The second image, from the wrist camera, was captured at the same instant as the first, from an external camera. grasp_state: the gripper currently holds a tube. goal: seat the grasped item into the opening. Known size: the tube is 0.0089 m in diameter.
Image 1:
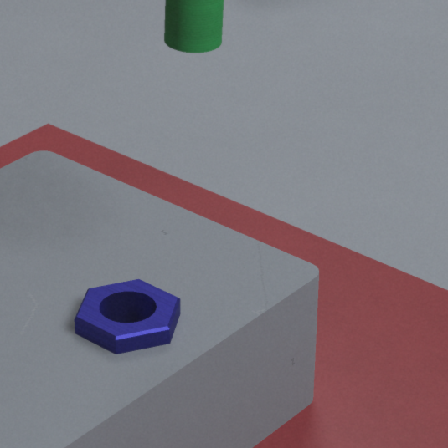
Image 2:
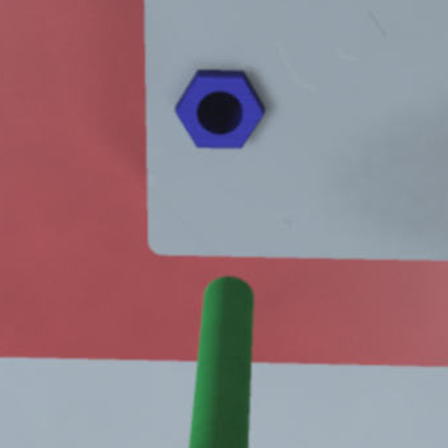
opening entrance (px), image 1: x=127, y=306
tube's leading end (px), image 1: x=192, y=41
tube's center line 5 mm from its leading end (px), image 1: x=194, y=11
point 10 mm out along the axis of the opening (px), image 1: x=126, y=253
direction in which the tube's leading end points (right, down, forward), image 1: [-0.03, 0.86, 0.51]
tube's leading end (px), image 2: x=229, y=297
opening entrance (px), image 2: x=219, y=113
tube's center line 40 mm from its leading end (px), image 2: x=219, y=437
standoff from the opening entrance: 39 mm
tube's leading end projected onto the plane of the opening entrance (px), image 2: x=231, y=200
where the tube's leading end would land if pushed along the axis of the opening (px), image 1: x=193, y=253
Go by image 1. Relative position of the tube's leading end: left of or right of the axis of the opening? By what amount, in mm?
right, 11 mm
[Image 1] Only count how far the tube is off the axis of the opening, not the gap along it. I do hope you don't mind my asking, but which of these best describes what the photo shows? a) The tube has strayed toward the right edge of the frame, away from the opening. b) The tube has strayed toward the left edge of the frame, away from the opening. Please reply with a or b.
a
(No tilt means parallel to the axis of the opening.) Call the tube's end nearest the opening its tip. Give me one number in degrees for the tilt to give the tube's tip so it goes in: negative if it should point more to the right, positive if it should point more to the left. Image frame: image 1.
-2°
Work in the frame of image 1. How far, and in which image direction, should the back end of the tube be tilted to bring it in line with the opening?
2° to the left
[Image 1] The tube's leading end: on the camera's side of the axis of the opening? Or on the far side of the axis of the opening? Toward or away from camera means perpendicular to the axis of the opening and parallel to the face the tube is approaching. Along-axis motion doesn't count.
far side
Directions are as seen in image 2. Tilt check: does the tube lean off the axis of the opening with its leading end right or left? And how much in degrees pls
right, 1°
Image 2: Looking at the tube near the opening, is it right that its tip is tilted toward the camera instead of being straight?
Yes
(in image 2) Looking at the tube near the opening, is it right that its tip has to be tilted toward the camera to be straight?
No
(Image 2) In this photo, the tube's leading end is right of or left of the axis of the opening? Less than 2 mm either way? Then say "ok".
right
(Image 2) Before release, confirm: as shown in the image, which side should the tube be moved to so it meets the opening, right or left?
Left
